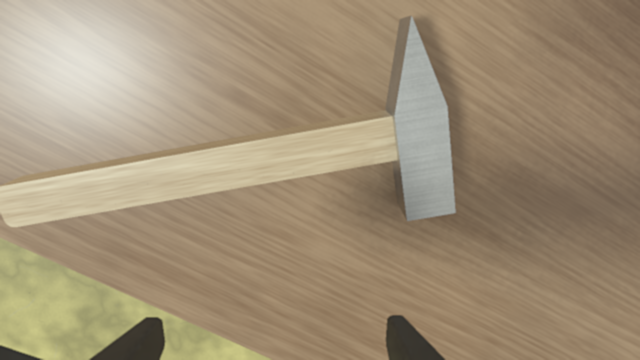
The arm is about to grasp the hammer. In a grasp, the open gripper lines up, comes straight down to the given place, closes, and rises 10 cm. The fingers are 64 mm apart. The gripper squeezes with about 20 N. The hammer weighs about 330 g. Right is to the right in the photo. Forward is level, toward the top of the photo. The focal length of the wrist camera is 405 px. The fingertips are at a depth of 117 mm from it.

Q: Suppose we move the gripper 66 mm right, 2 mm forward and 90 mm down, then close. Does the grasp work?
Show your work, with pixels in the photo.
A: Open fingertips: (358, 205) and (485, 205)
Their height above the table: 9 mm
Way in: clear.
The fingers overlap it by 14 mm from their tips.
Width at the pads: 23 mm
Once gripped, the pads press on it about 5° from head-on.
Weight: about 330 g
Center of mass: (390, 141), 37 mm horizontally from the middle of where it's gripped
The pads can hold that.
Answer: Yes.
